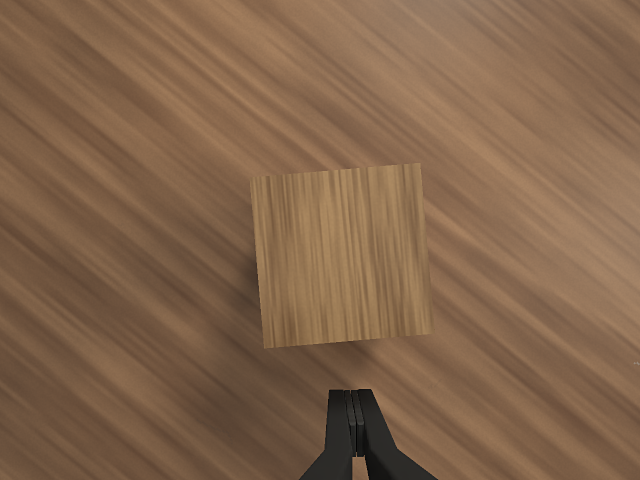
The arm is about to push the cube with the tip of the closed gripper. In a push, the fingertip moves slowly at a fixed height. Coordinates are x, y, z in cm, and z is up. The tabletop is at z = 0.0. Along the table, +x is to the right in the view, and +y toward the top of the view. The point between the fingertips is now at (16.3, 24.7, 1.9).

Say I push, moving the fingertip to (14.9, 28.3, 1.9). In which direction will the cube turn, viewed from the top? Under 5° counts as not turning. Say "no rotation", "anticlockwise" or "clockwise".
clockwise

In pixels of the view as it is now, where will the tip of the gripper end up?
(309, 297)

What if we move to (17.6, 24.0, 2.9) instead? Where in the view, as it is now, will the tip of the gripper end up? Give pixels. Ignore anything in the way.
(397, 443)
